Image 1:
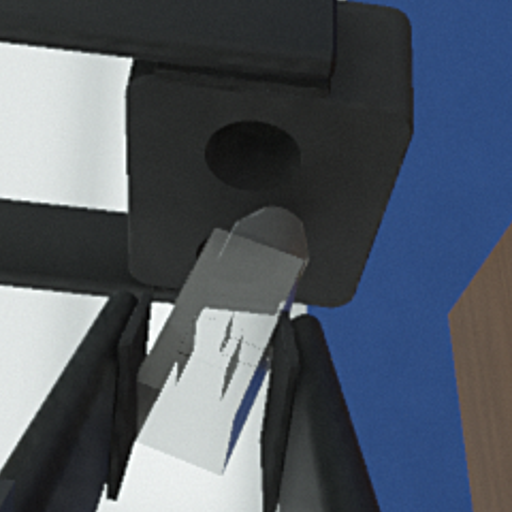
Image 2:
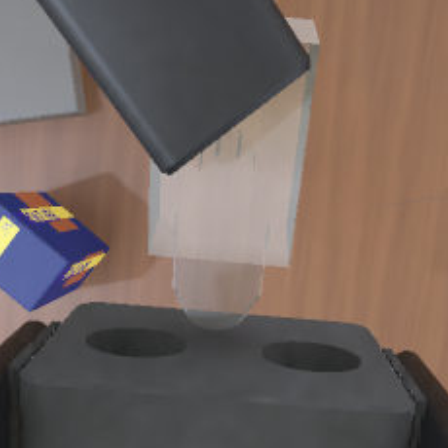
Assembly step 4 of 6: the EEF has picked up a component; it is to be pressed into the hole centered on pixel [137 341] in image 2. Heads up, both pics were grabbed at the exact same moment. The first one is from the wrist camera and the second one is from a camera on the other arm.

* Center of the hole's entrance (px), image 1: [252, 157]
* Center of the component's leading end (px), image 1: [279, 225]
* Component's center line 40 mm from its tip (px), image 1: [191, 409]
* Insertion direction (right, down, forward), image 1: [0.09, -0.85, 0.52]
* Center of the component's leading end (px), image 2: [214, 315]
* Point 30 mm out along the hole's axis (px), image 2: [146, 142]
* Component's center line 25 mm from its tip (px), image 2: [226, 166]
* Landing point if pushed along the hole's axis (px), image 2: [213, 337]
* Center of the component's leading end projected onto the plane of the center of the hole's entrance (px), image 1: [281, 209]

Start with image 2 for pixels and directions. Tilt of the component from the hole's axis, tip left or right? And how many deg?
Right, 1°

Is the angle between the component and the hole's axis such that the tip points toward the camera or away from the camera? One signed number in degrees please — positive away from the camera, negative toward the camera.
+16

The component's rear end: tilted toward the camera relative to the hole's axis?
Yes

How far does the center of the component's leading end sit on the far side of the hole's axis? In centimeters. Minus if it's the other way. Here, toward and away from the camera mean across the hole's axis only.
+0.56
